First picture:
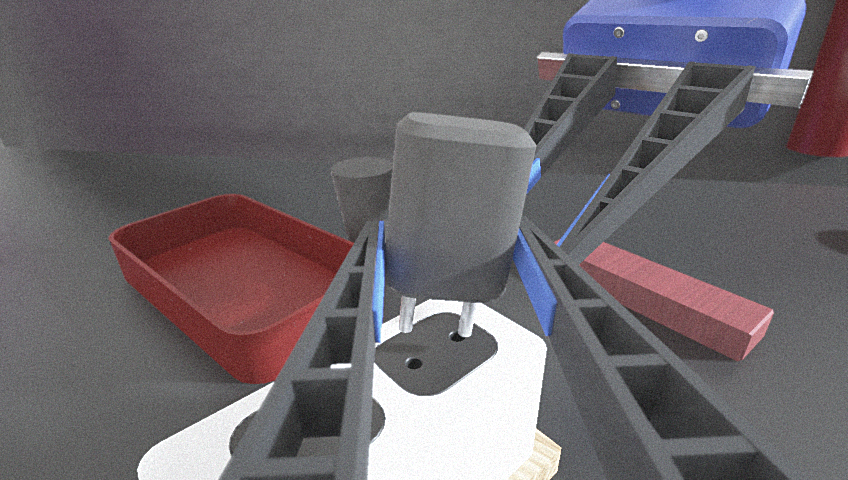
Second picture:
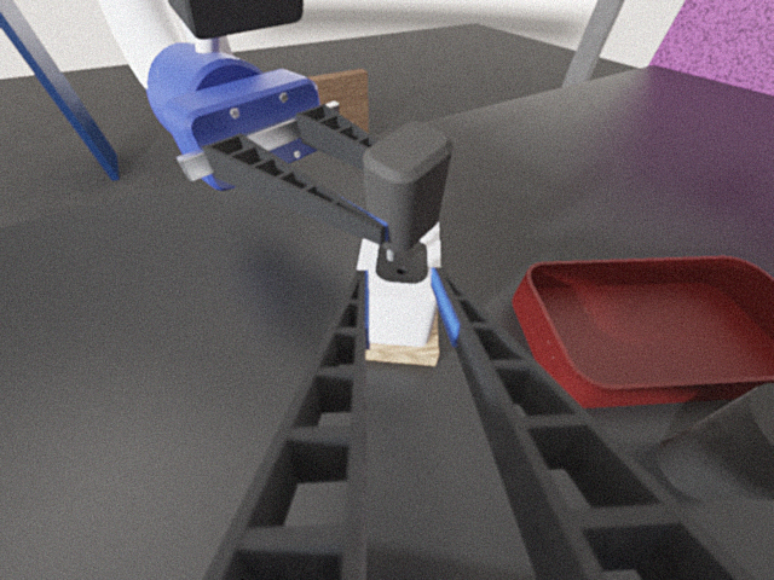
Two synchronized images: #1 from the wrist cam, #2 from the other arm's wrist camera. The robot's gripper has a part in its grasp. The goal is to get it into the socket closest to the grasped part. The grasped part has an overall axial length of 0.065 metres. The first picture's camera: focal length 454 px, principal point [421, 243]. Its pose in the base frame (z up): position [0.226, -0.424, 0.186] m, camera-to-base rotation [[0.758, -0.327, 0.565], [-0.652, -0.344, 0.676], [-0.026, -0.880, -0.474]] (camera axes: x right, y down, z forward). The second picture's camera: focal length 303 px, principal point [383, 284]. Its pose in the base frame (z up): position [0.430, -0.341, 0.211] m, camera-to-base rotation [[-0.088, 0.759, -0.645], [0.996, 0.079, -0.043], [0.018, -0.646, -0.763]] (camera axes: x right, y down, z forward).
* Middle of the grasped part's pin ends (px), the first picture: [434, 332]
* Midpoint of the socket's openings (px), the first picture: [436, 349]
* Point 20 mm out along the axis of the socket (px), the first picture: [435, 298]
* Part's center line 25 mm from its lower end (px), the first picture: [445, 261]
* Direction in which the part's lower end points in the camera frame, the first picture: [-0.11, 0.92, 0.39]
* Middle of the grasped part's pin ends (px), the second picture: [402, 248]
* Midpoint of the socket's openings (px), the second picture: [402, 259]
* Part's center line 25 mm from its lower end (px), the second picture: [404, 217]
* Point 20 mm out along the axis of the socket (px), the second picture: [404, 232]
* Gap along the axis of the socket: 7.7 mm
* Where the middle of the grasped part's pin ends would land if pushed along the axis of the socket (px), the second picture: [401, 258]
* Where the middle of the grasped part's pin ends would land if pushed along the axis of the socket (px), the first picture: [435, 350]
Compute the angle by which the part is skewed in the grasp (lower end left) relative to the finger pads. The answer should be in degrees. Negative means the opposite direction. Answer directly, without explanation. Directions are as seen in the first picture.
8
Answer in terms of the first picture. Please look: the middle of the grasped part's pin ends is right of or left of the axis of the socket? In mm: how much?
0.4 mm left
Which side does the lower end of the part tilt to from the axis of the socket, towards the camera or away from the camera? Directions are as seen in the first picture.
Towards
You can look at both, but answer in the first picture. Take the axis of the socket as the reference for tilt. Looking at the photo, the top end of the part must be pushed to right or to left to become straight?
left
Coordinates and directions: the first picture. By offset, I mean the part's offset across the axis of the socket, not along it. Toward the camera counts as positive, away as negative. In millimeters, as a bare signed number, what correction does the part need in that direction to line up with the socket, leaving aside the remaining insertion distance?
-0.9
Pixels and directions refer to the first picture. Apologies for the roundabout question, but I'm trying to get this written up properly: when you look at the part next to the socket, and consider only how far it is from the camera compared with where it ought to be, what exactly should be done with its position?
Move it farther from the camera
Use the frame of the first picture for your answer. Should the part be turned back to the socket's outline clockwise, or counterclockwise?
counterclockwise
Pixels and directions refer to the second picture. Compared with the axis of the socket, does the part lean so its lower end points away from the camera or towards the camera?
Away
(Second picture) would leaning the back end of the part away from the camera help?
yes
